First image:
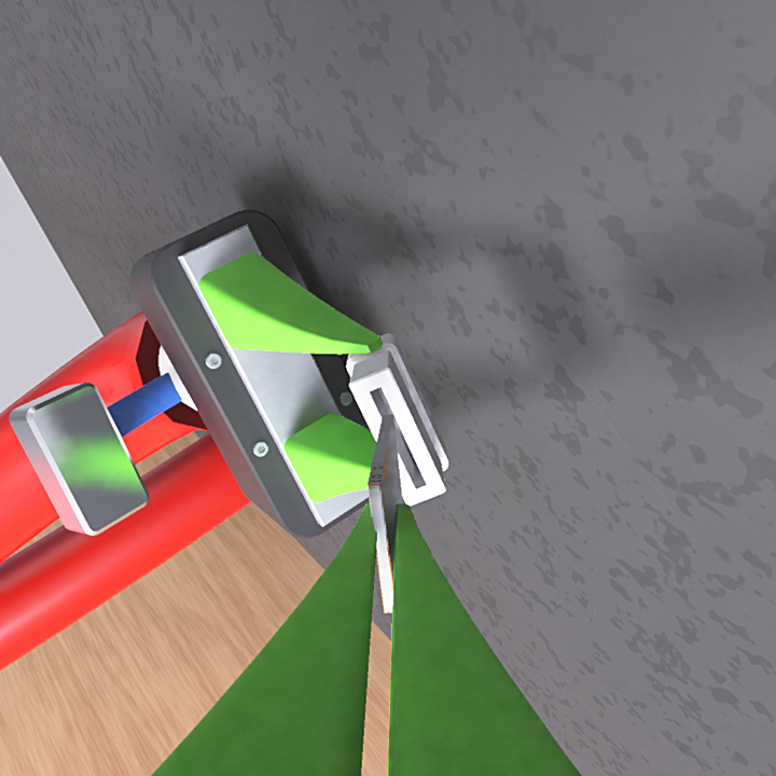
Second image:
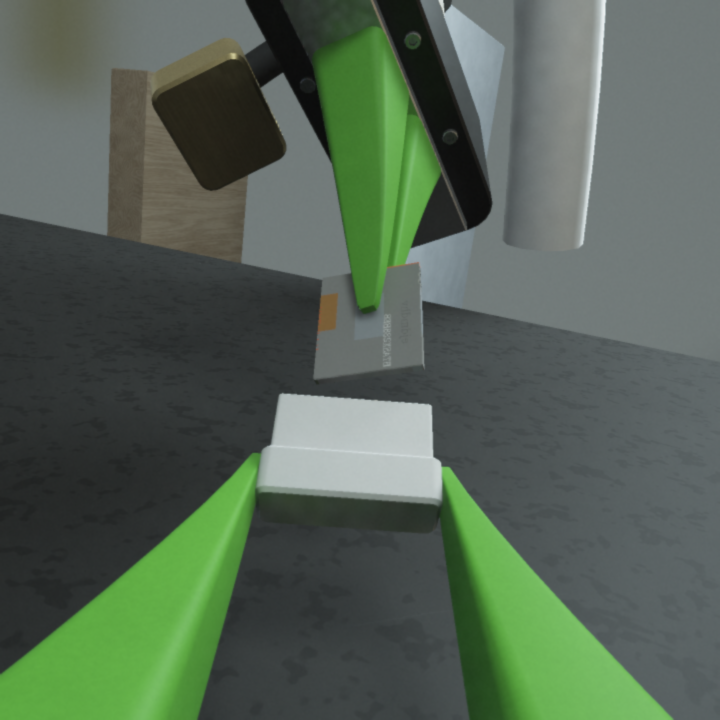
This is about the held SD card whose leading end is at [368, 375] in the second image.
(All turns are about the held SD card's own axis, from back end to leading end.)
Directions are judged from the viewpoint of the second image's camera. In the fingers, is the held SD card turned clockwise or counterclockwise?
Clockwise

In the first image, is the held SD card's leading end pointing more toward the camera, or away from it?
Away
